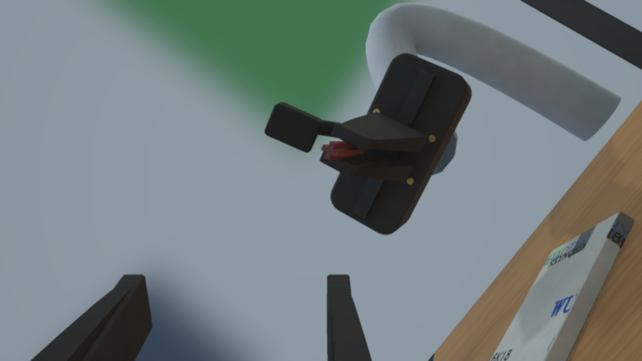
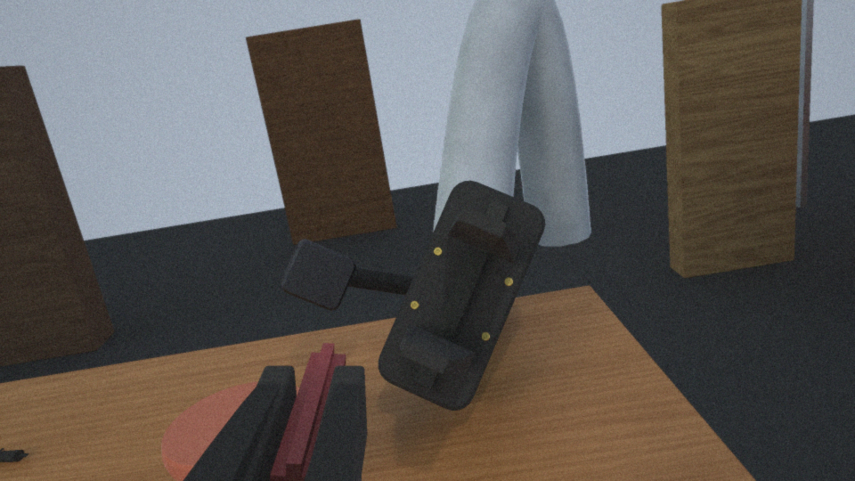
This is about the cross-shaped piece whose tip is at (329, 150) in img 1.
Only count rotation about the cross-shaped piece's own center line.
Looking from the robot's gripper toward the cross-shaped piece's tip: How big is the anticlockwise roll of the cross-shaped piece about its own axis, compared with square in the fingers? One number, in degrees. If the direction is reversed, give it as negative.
-4
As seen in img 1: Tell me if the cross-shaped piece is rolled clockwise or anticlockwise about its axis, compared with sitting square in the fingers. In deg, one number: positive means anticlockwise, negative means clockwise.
4
